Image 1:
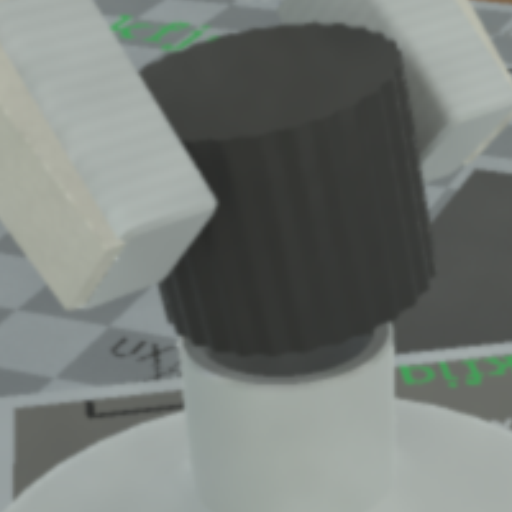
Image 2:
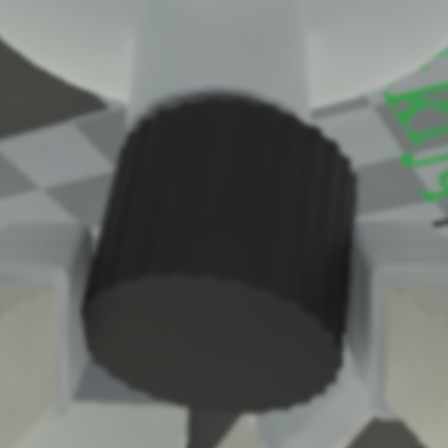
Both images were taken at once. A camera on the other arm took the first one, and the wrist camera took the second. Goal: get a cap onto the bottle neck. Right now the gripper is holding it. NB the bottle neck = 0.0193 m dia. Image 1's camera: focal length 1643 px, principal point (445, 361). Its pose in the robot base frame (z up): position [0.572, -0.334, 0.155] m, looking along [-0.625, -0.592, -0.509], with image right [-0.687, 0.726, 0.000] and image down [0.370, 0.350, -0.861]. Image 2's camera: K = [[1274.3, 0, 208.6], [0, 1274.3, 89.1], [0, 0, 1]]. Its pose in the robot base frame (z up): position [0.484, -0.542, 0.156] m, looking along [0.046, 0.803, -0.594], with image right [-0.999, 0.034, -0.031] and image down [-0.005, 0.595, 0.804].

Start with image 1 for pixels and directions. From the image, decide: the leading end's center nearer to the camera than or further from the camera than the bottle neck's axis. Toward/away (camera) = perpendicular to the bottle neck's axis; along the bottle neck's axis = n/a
Further

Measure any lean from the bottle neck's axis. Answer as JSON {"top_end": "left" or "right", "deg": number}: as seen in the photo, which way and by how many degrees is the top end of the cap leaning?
{"top_end": "left", "deg": 8}

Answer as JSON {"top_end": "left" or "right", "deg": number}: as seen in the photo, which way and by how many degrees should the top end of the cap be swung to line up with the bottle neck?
{"top_end": "right", "deg": 8}

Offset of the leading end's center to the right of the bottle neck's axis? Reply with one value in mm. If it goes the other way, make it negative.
1.6

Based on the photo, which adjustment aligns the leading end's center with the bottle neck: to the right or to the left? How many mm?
Left, 1.6 mm
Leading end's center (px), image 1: (301, 282)
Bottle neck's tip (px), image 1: (286, 331)
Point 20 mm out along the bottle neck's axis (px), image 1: (274, 124)
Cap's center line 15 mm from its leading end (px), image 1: (267, 130)
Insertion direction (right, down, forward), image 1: [0.00, 0.86, 0.51]
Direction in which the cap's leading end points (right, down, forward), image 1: [0.14, 0.84, 0.52]
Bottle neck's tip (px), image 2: (217, 145)
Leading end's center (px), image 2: (237, 179)
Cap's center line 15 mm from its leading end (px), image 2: (216, 304)
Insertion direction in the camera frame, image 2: [0.03, -0.80, 0.59]
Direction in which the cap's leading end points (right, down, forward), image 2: [0.15, -0.74, 0.65]
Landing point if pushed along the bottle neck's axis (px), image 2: (238, 145)
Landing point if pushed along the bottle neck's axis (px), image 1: (303, 323)
